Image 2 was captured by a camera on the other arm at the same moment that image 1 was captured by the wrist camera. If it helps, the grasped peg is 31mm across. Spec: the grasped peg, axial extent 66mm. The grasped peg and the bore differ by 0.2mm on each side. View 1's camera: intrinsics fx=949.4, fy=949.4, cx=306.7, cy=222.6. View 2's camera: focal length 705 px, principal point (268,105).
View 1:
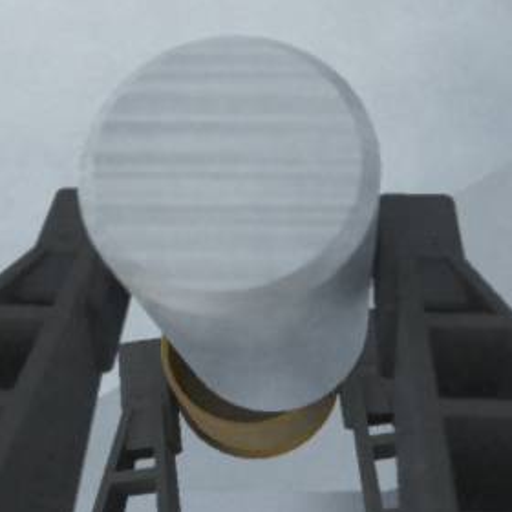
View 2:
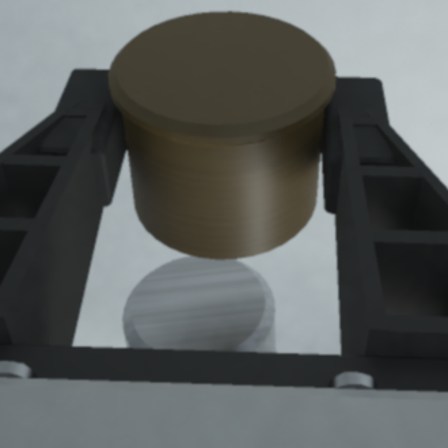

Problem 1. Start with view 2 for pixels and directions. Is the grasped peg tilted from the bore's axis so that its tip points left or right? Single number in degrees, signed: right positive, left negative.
-2

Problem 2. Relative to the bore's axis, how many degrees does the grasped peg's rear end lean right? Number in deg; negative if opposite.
+2

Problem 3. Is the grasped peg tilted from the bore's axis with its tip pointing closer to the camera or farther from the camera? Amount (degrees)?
3° farther

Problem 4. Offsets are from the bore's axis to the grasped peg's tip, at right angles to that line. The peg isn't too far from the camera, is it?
No, it isn't.

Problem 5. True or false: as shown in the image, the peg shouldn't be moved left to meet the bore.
True

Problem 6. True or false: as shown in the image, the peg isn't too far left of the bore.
False

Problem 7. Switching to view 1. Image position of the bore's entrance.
(247,341)

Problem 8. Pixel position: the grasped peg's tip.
(274,319)

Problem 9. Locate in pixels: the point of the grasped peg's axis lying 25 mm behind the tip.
(261,276)

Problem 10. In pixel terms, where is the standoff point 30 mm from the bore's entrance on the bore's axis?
(235,292)

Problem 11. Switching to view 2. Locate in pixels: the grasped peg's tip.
(198,302)

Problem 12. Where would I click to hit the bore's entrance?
(226,192)

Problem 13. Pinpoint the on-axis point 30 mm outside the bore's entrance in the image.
(228,298)

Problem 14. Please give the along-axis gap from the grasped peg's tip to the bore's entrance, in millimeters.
26.5

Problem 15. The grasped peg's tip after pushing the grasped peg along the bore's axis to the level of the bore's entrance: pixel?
(192,207)

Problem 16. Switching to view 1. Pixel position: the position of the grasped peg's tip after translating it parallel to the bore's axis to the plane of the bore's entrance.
(280,358)

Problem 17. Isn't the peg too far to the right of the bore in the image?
Yes

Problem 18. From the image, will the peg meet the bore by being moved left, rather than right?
Yes
